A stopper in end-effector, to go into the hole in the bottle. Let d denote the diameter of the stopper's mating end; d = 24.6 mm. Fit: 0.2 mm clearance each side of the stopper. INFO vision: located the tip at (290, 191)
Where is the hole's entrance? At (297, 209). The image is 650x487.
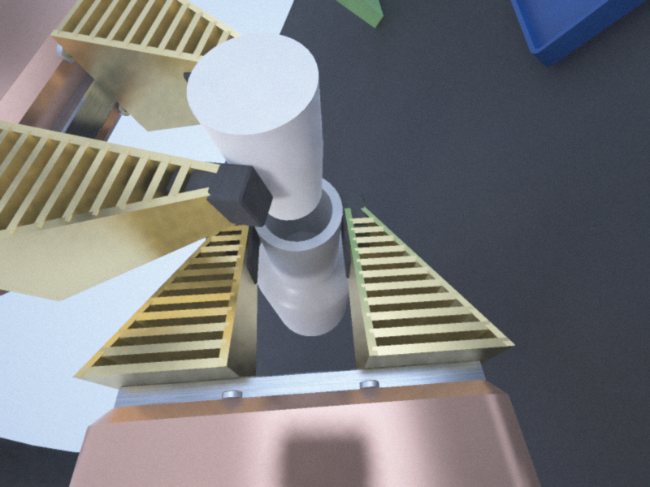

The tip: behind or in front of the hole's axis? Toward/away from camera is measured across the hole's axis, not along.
Behind

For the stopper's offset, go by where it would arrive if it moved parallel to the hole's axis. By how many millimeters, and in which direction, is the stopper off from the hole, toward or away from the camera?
1.5 mm away from the camera

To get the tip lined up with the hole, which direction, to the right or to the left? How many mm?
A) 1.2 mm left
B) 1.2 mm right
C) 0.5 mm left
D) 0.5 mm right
B

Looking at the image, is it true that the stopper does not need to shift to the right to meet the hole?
No

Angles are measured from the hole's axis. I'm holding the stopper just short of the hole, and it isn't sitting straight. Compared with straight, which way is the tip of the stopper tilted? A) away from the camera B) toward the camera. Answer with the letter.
A

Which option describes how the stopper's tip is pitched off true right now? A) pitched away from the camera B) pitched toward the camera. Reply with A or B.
A

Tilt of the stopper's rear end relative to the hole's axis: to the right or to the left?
Left
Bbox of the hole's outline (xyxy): [262, 180, 332, 241]
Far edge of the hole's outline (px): (292, 180)
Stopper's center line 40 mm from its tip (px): (256, 93)
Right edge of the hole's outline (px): (332, 203)
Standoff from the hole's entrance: 9.5 mm
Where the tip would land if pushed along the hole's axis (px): (293, 206)
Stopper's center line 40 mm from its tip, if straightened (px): (271, 84)
